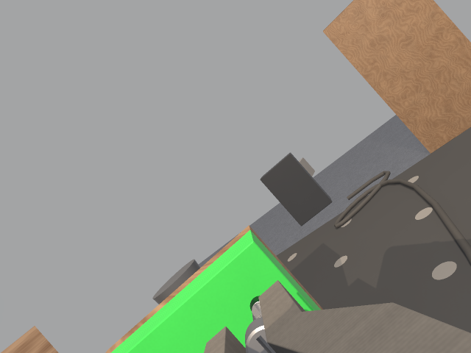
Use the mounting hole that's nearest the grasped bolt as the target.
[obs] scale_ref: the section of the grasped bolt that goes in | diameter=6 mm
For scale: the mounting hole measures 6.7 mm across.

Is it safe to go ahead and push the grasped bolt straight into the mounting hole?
Yes. It's lined up and straight, so guide it straight in.
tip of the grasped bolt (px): (260, 309)
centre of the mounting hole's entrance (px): (260, 305)
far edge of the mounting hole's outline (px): (261, 315)
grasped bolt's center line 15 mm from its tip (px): (265, 331)
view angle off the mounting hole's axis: 21 degrees
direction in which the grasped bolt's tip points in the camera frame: [0.00, 0.00, 1.00]
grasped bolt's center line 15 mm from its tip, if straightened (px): (264, 331)
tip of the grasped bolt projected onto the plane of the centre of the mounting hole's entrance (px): (260, 305)
